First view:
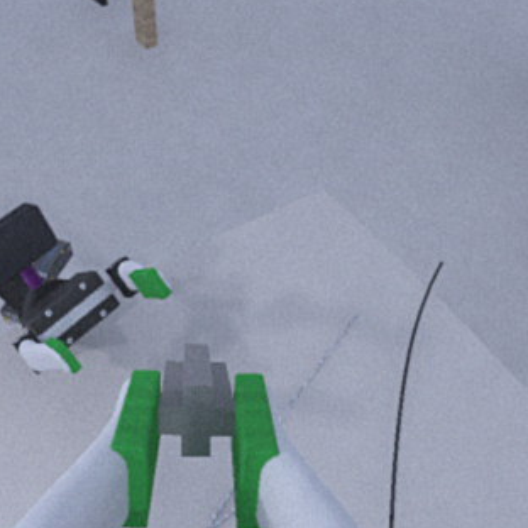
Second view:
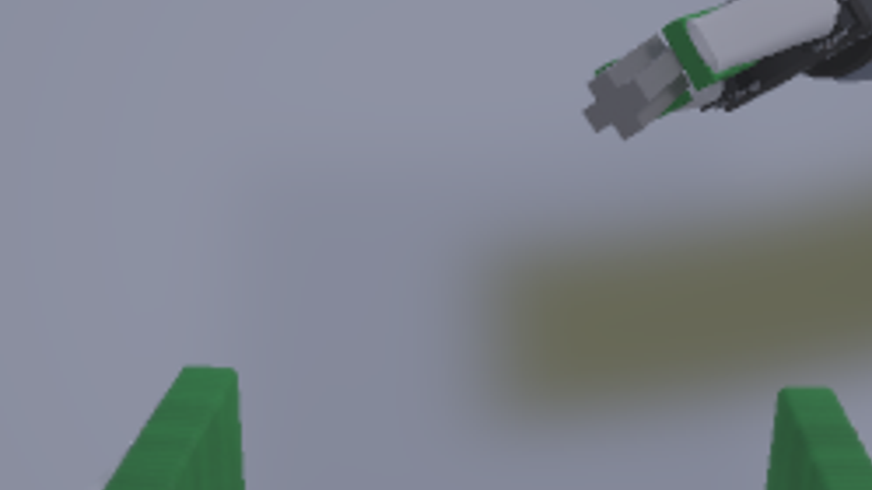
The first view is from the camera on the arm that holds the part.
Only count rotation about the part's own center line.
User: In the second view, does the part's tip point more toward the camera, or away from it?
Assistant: toward
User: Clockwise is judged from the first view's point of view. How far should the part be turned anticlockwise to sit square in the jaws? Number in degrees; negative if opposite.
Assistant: 0
